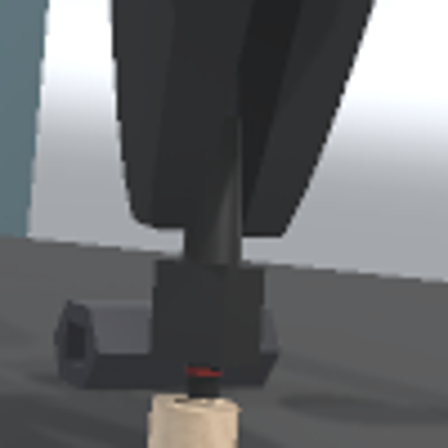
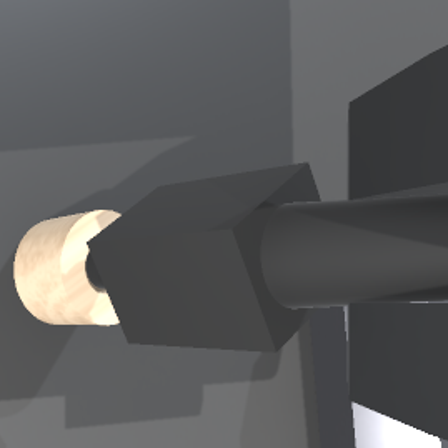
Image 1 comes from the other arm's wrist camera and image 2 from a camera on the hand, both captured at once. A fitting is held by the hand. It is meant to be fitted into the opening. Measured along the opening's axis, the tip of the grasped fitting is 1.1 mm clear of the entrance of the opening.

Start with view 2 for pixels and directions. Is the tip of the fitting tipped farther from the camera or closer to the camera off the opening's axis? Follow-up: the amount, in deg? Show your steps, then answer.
Tip at (101, 266)
20 mm back along its center line: (321, 254)
If it were straight, that would be at (306, 247)
The difference has a component of 15.2 px farther from the camera
At about 8.99 px/mm, that's 15.2 / 8.99 = 1.7 mm
Its rear end leans asin(1.7 / 20) = 5° that way, so its tip points closer to the camera
Answer: 5 deg closer
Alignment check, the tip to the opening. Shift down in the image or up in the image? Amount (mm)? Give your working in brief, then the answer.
Tip at (101, 266), opening at (106, 267)
Gap along the axis ≈ 1.1 mm
Pushed straight in, it lands at (93, 266)
Its miss has a component of 1.8 px up in the image
Scale that way ≈ 9.86 px/mm
Offset = 1.8 / 9.86 = 0.2 mm
Answer: 0.2 mm down
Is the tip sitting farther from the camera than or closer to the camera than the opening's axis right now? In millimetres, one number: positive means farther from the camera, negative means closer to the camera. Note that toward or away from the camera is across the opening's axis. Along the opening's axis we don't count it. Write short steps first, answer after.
View 2: tip at (101, 266), opening at (106, 267)
View 1: tip at (201, 397), opening at (195, 402)
Let g be the gap along the axis, d the offset away from view 2's camera, and s the offset downward in view 2
s ≈ -0.2 mm
In view 2 it looks -0.5 mm out along the axis: 0.7 g + 0.71 d = -0.5
In view 1 it looks 0.8 mm out along the axis: 0.98 g + 0.16 d + 0.11 s = 0.8
Solving: g = 1.1 mm, d = -1.8 mm
Answer: -1.8
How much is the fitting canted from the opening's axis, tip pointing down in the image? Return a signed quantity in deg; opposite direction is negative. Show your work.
Tip at (101, 266)
20 mm back along its center line: (321, 254)
If it were straight, that would be at (306, 247)
The difference has a component of 8.3 px down in the image
At about 13.52 px/mm, that's 8.3 / 13.52 = 0.6 mm
Its rear end leans asin(0.6 / 20) = 2° that way, so its tip points up in the image
Answer: -2
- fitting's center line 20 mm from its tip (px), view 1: (211, 248)
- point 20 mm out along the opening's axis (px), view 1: (208, 255)
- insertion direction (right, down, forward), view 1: [-0.09, 1.00, -0.03]
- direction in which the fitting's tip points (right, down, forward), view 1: [-0.08, 0.99, -0.12]
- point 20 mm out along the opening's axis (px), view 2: (307, 249)
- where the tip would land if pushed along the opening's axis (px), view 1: (201, 405)
